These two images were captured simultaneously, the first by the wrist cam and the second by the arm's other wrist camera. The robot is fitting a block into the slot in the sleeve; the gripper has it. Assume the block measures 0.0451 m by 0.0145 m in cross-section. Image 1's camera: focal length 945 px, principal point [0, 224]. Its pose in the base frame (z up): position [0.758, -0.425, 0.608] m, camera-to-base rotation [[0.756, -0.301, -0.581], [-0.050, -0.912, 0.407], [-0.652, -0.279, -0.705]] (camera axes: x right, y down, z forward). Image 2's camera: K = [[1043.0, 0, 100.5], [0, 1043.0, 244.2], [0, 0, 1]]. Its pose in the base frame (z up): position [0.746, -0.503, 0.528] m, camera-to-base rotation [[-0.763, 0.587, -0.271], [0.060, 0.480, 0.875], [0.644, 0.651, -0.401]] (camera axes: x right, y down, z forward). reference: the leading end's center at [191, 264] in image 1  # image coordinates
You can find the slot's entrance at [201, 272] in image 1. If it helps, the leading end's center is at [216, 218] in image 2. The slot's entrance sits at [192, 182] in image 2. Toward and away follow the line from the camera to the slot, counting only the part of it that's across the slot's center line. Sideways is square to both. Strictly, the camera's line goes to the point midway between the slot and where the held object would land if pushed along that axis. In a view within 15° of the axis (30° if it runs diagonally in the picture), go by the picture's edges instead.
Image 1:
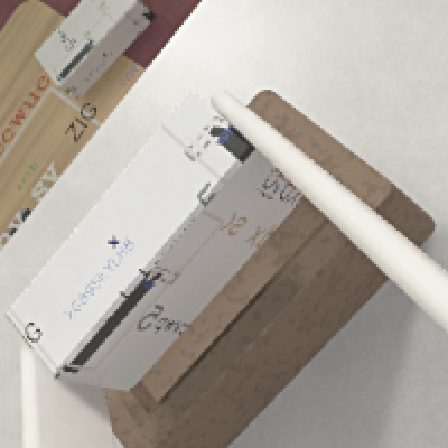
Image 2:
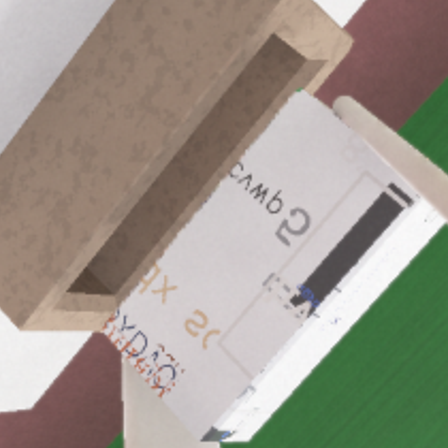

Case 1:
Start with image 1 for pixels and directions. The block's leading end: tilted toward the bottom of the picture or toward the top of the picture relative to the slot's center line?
Up

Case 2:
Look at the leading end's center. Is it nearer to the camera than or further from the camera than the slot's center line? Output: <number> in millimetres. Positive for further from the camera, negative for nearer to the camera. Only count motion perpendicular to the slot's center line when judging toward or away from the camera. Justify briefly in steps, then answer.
Image 1: leading end at [191, 264], slot at [201, 272]
Image 2: leading end at [216, 218], slot at [192, 182]
Let g be the gap along the axis, d the offset away from image 1's camera, and s the offset downward in image 1
s ≈ -0.5 mm
In image 1 it looks 2.1 mm out along the axis: 0.54 g + 0.84 d = 2.1
In image 2 it looks 6.3 mm out along the axis: 0.92 g + 0.34 d - 0.18 s = 6.3
Solving: g = 7.6 mm, d = -2.4 mm
=> -2.4

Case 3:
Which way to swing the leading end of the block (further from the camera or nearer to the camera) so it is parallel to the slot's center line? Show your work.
If it were straight, the block would be seen about 34° from end-on
It's seen about 28° from end-on
Its back end leans 34 - 28 = 6° nearer to the camera, so its leading end points further from the camera
=> Nearer
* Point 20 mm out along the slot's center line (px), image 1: [139, 242]
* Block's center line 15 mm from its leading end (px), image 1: [148, 247]
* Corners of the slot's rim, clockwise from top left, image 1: [262, 133], [337, 195], [141, 411], [85, 339]
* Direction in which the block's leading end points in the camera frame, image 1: [0.60, 0.21, 0.77]
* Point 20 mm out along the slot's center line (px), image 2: [286, 268]
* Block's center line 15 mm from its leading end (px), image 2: [285, 285]
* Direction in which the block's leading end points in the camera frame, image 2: [-0.59, -0.64, 0.49]
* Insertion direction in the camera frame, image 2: [-0.64, -0.65, 0.40]
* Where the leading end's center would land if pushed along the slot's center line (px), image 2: [182, 186]
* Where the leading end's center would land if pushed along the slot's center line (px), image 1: [213, 275]
